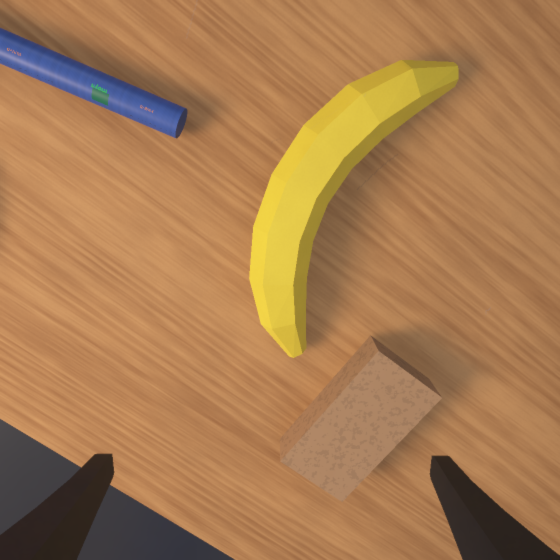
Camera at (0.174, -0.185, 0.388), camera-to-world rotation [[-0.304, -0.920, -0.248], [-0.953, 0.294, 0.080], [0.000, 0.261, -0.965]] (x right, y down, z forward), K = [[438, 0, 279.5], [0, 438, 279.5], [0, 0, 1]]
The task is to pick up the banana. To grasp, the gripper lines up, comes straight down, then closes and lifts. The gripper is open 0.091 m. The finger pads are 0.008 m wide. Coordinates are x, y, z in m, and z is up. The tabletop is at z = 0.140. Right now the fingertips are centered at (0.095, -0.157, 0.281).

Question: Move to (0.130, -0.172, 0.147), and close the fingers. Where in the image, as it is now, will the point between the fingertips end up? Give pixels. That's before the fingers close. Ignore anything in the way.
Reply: (282, 247)

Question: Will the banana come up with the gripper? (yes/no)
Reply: yes
